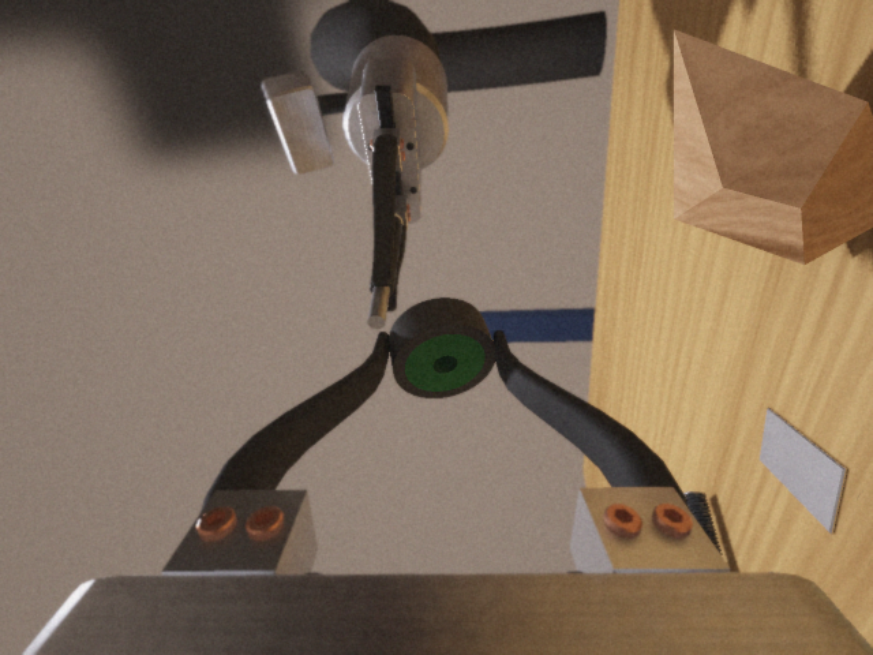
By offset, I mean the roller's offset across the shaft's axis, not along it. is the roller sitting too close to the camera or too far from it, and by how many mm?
too close to the camera, 24.3 mm

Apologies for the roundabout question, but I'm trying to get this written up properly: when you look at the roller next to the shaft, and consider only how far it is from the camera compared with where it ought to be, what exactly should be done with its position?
Move it farther from the camera

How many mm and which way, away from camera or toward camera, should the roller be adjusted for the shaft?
24.3 mm away from the camera.

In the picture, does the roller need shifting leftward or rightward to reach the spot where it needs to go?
It needs shifting leftward.

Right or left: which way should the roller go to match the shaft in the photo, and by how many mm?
Left, 26.0 mm

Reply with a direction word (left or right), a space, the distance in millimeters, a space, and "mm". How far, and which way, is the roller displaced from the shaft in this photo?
right 26.0 mm

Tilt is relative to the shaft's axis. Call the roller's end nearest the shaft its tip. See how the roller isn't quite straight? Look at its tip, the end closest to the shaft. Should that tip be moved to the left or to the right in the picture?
Right

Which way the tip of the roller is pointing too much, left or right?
It points too much to the left.
